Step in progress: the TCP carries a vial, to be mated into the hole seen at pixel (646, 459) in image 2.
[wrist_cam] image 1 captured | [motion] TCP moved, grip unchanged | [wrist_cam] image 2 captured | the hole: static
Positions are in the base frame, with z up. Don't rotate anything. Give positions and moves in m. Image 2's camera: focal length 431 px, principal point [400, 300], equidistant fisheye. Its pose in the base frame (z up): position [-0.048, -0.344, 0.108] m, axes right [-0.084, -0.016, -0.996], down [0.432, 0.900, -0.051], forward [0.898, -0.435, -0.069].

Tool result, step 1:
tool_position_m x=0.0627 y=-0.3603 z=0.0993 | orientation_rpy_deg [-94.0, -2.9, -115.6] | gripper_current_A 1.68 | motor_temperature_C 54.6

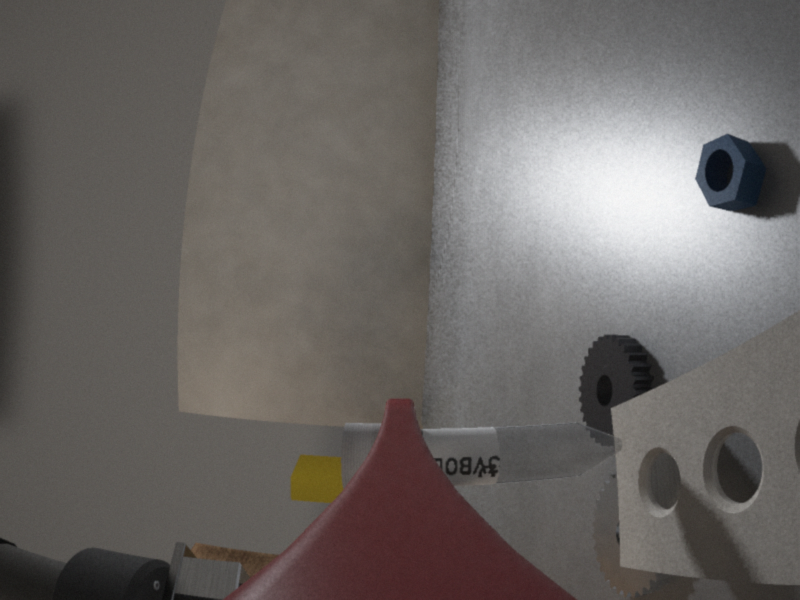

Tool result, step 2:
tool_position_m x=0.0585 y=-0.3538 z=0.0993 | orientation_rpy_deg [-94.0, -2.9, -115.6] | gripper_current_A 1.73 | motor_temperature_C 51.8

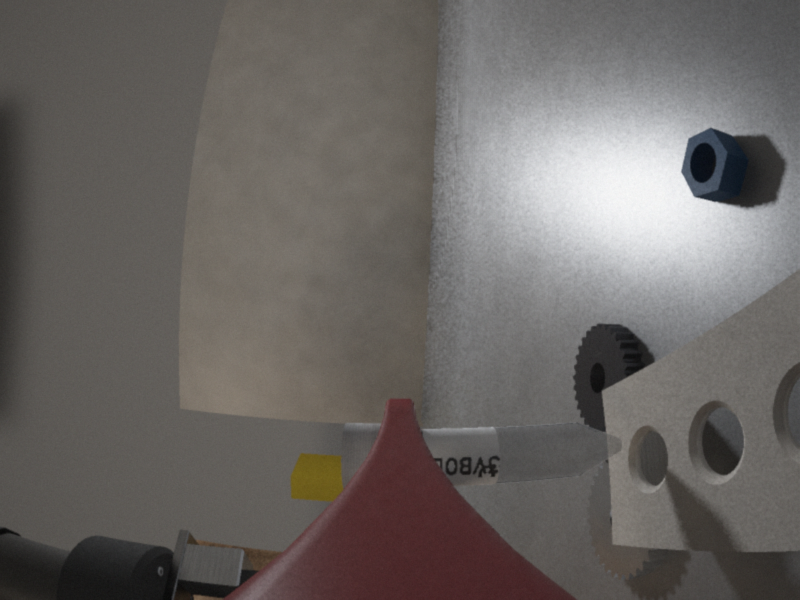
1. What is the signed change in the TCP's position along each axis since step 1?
x=-0.0042 y=0.0065 z=0.0000

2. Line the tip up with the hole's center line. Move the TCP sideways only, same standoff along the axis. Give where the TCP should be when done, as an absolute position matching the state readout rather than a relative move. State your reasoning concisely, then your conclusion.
Now at x=0.0585 y=-0.3538 z=0.0993
Move by x=-0.0004 y=0.0049 z=0.0000
x: 0.0585 - 0.0004 = 0.0581
y: -0.3538 + 0.0049 = -0.3489
z: 0.0993 + 0.0000 = 0.0993
Final answer: x=0.0581 y=-0.3489 z=0.0993

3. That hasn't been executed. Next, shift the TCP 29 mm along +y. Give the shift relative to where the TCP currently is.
x=0.0000 y=0.0290 z=0.0000
